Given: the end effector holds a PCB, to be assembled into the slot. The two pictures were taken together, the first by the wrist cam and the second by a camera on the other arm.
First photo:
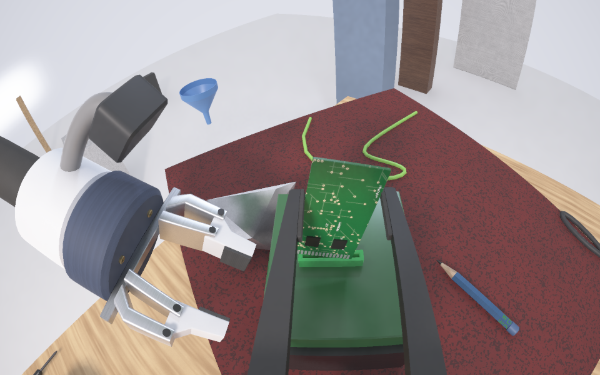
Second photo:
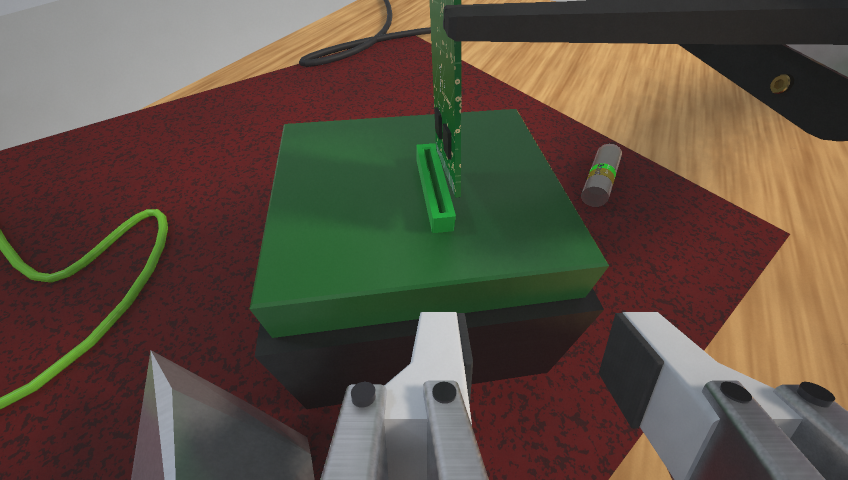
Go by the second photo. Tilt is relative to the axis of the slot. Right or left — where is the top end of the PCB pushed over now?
It is pushed over to the left.
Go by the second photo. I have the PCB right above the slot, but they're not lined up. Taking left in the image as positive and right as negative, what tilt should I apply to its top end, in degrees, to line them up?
-6°
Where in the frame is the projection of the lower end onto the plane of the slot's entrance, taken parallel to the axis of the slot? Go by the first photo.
[323, 260]
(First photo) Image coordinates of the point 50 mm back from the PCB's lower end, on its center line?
[344, 191]
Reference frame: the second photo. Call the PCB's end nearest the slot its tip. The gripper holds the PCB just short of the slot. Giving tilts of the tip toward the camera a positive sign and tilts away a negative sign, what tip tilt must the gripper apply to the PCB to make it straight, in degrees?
-11°
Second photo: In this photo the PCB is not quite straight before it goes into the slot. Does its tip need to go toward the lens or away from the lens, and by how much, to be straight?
Away from the lens, 11°
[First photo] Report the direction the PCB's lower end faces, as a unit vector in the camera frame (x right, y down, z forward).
[-0.12, 0.72, 0.68]
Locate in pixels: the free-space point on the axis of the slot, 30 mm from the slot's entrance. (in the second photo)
[438, 92]
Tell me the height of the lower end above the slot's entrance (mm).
5.7 mm
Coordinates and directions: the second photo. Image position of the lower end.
[447, 171]
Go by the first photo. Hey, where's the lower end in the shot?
[323, 255]
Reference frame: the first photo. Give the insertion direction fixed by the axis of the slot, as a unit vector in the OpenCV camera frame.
[0.09, 0.70, 0.71]
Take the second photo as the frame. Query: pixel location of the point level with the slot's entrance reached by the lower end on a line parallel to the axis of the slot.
[445, 184]
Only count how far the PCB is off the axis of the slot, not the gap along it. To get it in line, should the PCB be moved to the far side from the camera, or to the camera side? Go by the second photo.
To the far side from the camera, 3.5 mm.
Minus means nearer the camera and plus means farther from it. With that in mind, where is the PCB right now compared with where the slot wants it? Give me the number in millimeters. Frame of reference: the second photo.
-3.5 mm
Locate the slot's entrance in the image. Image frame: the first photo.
[331, 255]
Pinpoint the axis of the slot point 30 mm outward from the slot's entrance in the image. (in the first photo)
[330, 224]
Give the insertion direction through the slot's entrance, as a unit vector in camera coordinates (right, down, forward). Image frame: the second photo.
[-0.02, 0.63, 0.78]
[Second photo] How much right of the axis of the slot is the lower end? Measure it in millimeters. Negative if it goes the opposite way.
4.1
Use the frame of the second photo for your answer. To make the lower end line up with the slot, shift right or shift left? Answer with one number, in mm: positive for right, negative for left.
-4.1
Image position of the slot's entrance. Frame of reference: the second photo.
[434, 177]
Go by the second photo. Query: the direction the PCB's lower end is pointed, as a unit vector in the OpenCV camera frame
[0.06, 0.77, 0.63]
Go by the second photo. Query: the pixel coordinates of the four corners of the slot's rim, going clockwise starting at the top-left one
[424, 148], [429, 147], [446, 211], [439, 211]
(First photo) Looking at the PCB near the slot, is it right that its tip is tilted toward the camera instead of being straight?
Yes
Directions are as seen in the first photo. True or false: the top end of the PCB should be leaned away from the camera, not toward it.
False
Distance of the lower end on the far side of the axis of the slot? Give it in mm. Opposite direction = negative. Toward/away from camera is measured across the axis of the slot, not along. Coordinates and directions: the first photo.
-3.1
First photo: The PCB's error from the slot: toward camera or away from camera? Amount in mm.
Toward camera, 3.1 mm.
